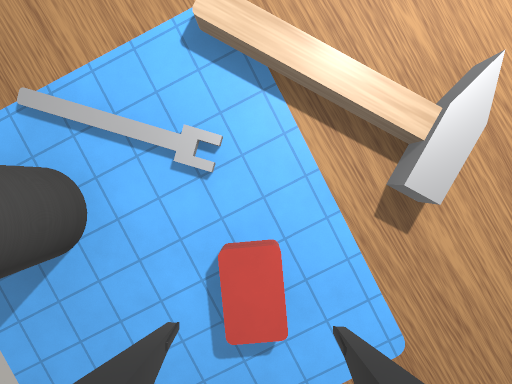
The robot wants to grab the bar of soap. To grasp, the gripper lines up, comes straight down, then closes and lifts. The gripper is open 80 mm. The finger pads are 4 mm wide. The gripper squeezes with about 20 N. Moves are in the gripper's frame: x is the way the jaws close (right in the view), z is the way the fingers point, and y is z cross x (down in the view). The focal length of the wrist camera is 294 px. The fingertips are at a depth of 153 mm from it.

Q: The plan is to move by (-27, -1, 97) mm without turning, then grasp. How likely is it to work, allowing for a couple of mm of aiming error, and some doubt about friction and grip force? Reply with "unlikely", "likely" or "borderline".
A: unlikely
